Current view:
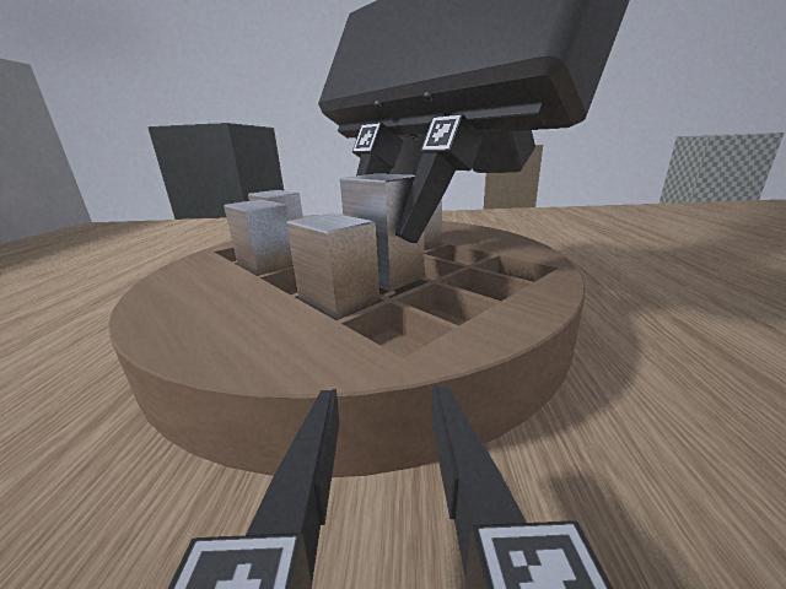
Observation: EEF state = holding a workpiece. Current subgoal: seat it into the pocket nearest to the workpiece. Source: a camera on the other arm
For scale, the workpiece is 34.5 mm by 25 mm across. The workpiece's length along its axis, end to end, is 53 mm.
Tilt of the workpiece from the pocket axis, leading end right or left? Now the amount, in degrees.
0 degrees

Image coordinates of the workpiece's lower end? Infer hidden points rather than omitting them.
(386, 277)

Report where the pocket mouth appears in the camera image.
(386, 280)

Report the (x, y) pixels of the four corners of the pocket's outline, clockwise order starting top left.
(345, 279), (382, 266), (429, 281), (390, 298)

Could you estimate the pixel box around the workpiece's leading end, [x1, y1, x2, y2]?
[351, 265, 422, 291]

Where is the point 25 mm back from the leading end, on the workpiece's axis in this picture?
(383, 233)

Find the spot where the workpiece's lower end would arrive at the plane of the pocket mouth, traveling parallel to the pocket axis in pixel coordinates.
(386, 280)

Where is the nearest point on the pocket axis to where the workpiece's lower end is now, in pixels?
(386, 277)

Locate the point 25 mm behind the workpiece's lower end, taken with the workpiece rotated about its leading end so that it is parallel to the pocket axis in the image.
(383, 233)
